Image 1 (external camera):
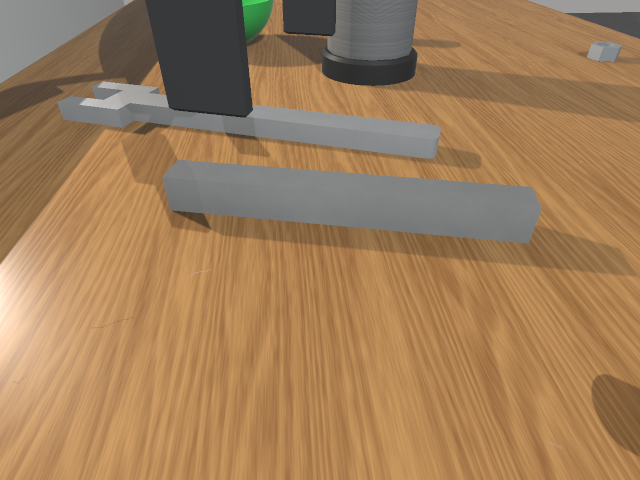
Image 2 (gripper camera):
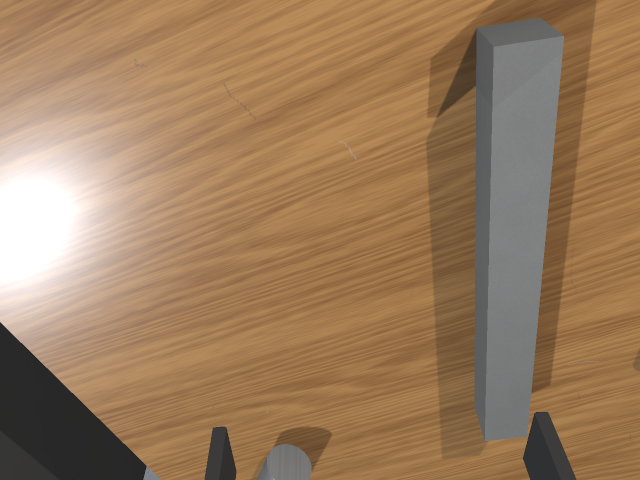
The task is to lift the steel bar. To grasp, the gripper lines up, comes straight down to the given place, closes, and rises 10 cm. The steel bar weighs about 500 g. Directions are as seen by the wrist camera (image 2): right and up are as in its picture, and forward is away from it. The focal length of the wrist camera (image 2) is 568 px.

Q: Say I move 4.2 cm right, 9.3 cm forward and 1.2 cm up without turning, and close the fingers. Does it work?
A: Yes.

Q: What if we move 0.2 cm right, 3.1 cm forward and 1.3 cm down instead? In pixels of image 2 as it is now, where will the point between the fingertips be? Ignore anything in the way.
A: (375, 449)

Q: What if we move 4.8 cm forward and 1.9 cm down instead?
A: (364, 445)
